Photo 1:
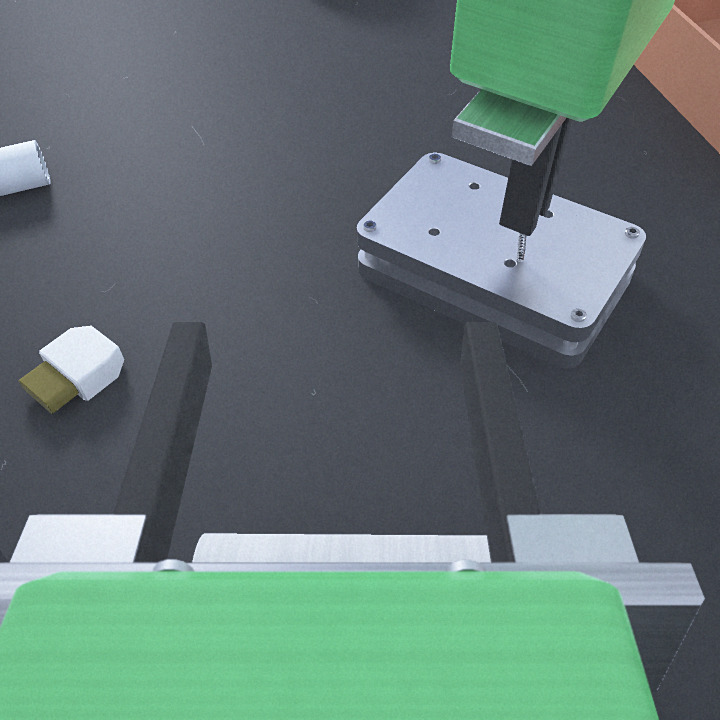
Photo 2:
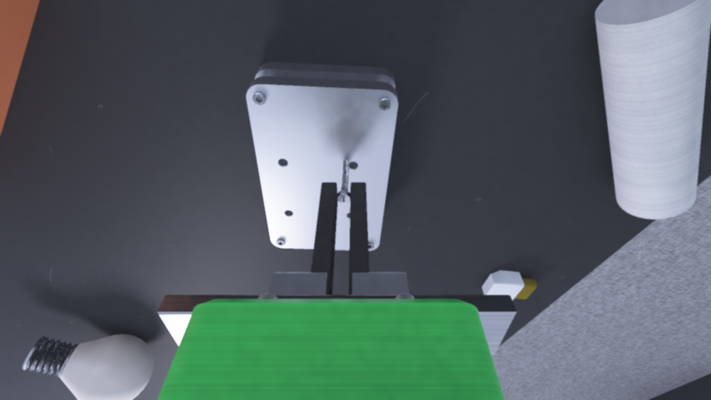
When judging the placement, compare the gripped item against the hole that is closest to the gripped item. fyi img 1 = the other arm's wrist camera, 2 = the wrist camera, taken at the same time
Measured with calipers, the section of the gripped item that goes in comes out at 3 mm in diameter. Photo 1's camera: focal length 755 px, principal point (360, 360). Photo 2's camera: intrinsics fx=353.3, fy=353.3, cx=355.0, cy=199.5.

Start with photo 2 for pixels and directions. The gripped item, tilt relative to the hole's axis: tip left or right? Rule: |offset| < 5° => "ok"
ok
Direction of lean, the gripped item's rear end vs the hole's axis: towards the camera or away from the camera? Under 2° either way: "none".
away
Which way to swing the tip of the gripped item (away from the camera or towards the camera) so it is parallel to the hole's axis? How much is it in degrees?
away, 4°
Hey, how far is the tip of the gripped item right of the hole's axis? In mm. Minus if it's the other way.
-3
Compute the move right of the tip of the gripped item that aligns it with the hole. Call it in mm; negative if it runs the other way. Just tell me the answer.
3
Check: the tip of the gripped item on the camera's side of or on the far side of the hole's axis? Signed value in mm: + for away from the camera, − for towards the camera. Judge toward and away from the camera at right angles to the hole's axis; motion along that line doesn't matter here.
-2
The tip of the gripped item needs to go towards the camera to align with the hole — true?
no
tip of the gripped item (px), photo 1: (520, 259)
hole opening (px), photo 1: (510, 262)
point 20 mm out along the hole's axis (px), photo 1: (517, 221)
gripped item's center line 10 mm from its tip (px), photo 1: (522, 238)
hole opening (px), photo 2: (353, 165)
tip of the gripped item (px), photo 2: (346, 161)
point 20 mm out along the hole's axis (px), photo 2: (352, 194)
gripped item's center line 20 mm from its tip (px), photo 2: (344, 192)
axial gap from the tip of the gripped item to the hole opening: 0 mm
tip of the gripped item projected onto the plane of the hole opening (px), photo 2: (346, 161)
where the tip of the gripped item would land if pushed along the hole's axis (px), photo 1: (520, 260)
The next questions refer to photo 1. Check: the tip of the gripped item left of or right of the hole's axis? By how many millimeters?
right, 3 mm
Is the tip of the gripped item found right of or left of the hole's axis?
right
